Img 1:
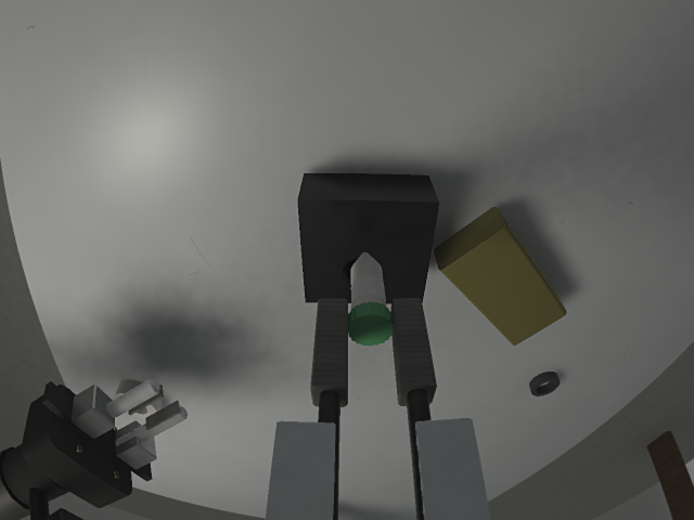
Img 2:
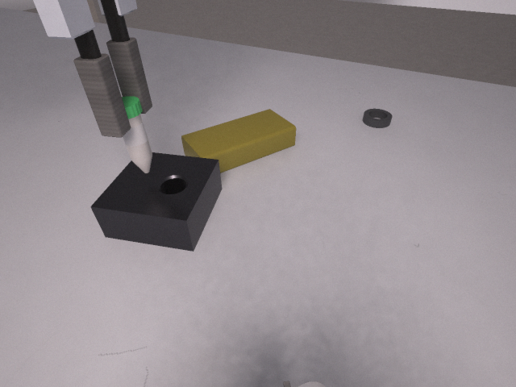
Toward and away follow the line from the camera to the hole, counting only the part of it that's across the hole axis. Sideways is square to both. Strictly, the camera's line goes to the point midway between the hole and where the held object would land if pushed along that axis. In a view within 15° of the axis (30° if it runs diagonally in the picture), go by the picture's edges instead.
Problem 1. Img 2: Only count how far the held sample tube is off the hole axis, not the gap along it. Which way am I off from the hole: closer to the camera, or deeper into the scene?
Deeper into the scene.
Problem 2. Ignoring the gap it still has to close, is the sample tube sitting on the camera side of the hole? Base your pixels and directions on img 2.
No
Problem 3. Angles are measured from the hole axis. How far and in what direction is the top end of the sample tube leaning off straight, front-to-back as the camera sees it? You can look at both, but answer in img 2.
2° away from the camera
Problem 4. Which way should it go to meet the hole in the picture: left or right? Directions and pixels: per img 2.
Right
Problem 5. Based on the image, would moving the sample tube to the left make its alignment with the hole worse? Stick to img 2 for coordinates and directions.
Yes
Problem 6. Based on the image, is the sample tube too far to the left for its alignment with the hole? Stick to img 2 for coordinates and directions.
Yes
